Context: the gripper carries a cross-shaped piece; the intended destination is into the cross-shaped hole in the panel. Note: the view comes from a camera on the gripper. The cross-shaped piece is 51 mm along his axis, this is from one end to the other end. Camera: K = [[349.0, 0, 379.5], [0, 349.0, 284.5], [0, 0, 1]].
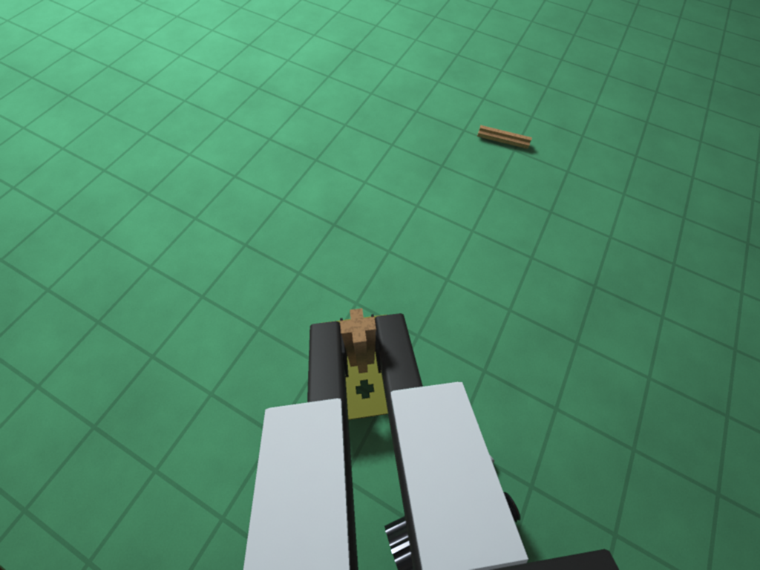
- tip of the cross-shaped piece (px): [361, 360]
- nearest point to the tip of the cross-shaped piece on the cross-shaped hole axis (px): [361, 362]

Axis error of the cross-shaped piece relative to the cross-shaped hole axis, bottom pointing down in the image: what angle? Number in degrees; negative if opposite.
0

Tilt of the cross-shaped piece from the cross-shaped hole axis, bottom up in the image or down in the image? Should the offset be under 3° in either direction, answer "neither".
neither
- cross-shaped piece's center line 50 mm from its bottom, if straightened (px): [357, 326]
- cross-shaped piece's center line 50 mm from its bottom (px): [357, 326]
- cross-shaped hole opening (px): [364, 389]
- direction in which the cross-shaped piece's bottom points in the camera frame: [-0.02, 0.41, 0.91]
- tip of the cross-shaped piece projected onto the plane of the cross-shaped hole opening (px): [365, 388]
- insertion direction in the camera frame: [-0.02, 0.41, 0.91]

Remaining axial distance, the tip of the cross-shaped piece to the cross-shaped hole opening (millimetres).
Unclear when looking along the axis: about 68 to 93 mm. A look from the side would help.
